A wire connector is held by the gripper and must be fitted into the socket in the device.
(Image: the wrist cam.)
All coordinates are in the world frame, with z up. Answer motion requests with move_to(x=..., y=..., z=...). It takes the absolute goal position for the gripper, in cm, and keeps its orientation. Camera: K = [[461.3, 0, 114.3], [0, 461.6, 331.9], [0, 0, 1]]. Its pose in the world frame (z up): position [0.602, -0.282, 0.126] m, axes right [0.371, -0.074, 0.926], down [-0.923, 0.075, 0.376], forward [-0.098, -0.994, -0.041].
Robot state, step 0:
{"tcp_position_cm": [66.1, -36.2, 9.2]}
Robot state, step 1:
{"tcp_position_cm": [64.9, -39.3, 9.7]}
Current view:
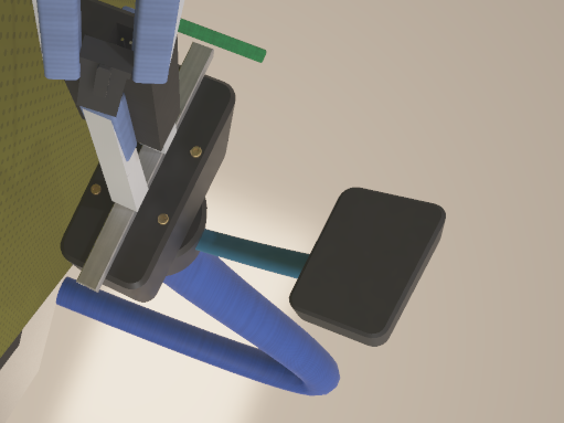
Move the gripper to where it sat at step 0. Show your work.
Now at [64.9, -39.3, 9.7]
Move by [1.2, 3.1, -0.5]
x: 64.9 + 1.2 = 66.1
y: -39.3 + 3.1 = -36.2
z: 9.7 - 0.5 = 9.2
Answer: move_to(x=66.1, y=-36.2, z=9.2)

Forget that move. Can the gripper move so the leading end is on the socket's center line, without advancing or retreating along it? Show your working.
Now at [64.9, -39.3, 9.7]
Move by [1.9, -0.1, 0.1]
x: 64.9 + 1.9 = 66.8
y: -39.3 - 0.1 = -39.4
z: 9.7 + 0.1 = 9.8
Answer: move_to(x=66.8, y=-39.4, z=9.8)

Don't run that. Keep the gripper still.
move_to(x=64.9, y=-39.3, z=9.7)
